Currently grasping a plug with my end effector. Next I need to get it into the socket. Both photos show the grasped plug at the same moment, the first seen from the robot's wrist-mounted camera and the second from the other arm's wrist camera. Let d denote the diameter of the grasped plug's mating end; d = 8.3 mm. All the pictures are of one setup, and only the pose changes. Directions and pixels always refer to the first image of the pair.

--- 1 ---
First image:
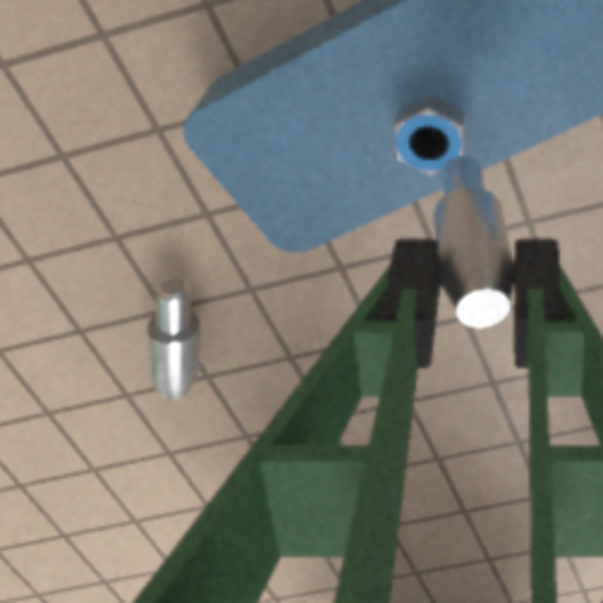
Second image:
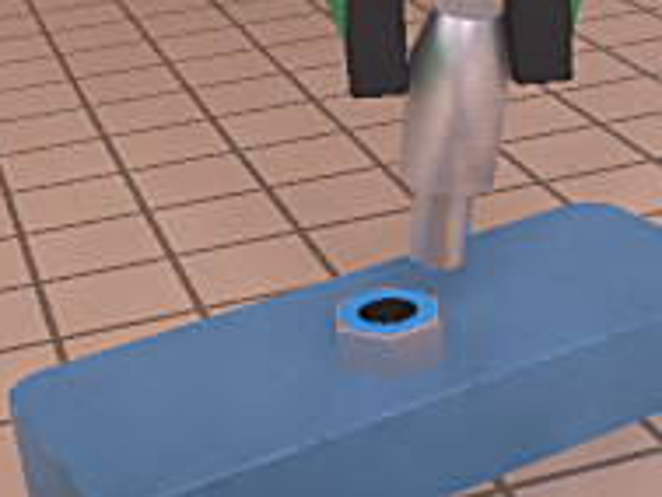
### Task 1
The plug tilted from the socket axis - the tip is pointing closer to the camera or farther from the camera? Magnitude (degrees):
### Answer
closer, 5°
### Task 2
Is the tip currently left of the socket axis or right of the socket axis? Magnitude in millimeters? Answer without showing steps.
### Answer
right, 7.3 mm

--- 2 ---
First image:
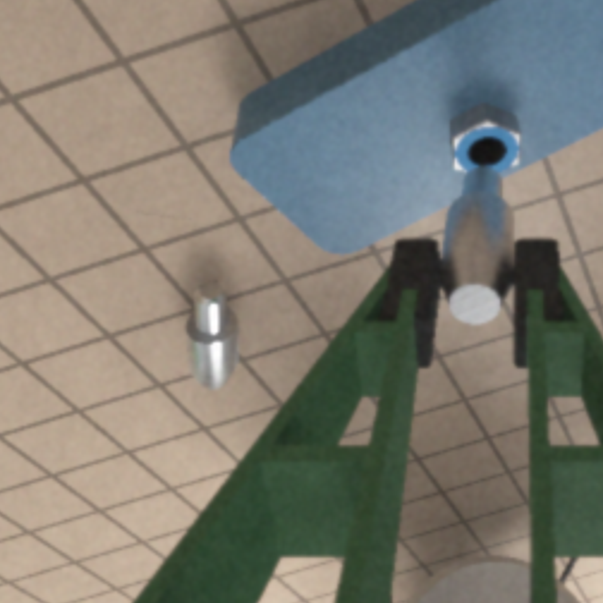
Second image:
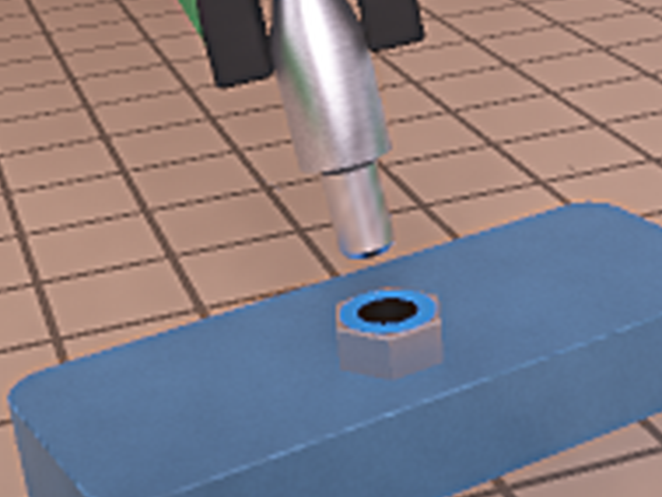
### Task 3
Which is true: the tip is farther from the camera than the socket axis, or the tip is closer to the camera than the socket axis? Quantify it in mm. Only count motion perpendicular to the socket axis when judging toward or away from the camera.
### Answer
closer, 0.6 mm
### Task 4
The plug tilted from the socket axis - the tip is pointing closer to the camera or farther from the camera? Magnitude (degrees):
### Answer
farther, 10°
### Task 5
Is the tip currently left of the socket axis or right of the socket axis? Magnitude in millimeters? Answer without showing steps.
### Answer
left, 1.9 mm

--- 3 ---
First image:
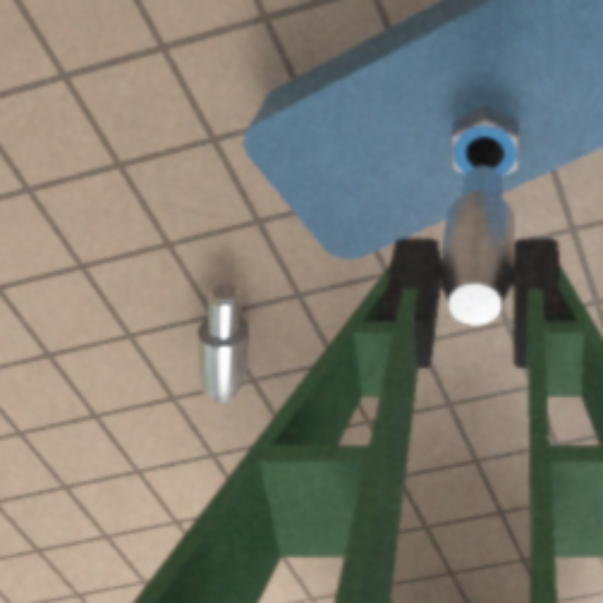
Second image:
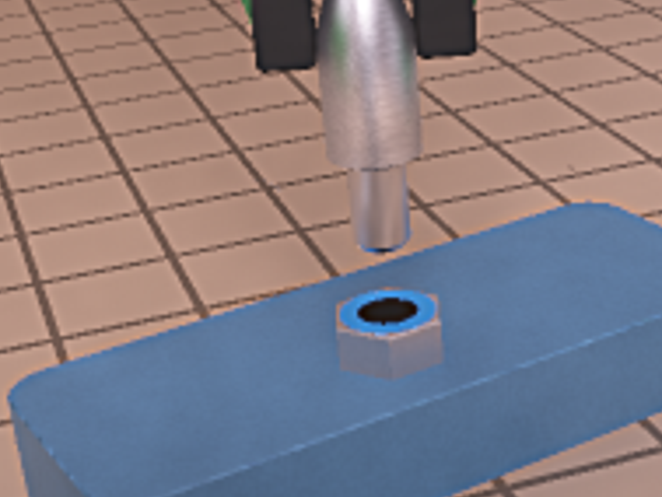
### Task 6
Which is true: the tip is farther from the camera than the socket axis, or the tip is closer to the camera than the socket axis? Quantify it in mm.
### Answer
0.0 mm
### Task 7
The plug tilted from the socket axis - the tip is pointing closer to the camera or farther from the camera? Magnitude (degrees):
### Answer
0°
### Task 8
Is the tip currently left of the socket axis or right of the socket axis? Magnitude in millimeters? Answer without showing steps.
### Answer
0.0 mm

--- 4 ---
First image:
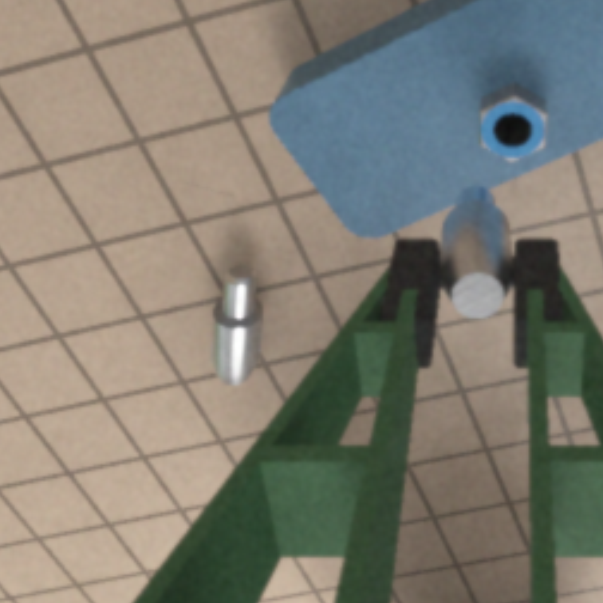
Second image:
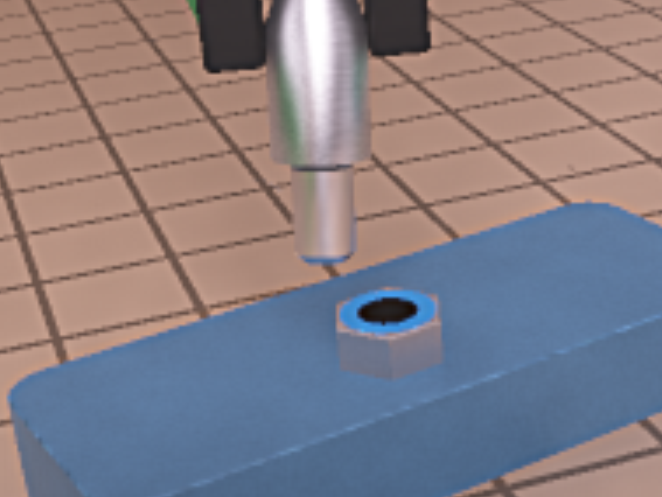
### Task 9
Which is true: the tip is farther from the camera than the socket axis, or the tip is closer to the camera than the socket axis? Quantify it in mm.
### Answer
farther, 10.1 mm
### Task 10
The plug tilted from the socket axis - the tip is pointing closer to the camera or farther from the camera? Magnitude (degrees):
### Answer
farther, 10°
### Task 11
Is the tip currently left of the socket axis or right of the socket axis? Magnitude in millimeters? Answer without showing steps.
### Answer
left, 7.6 mm

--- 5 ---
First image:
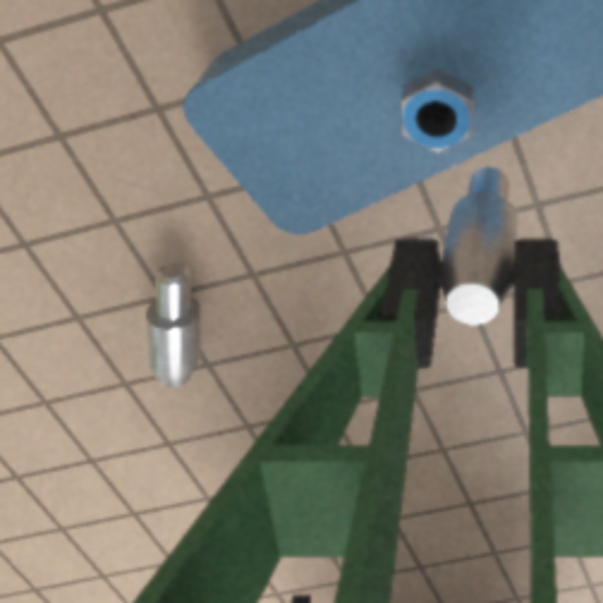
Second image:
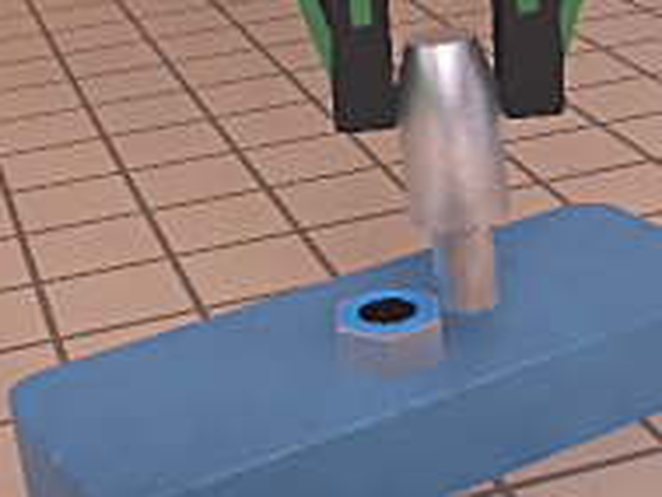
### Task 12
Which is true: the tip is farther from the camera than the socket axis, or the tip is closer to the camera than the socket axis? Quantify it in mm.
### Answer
farther, 10.2 mm
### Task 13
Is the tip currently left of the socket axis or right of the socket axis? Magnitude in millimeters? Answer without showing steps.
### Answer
right, 12.6 mm

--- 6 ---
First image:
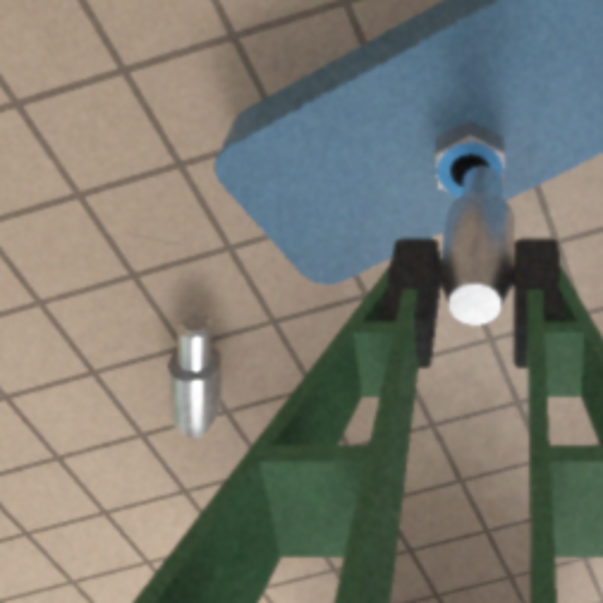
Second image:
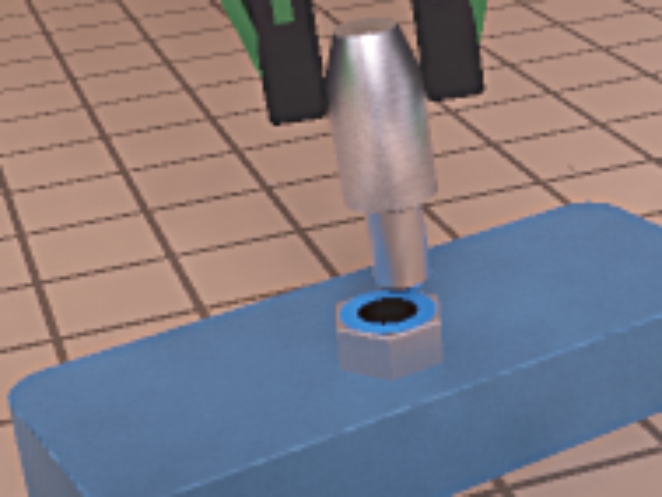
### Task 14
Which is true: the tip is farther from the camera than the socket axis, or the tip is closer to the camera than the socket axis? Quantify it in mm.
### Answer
closer, 0.2 mm
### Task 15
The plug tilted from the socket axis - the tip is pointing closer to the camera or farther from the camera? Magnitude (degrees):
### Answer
0°
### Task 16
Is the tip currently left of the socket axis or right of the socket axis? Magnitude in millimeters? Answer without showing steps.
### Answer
right, 2.7 mm
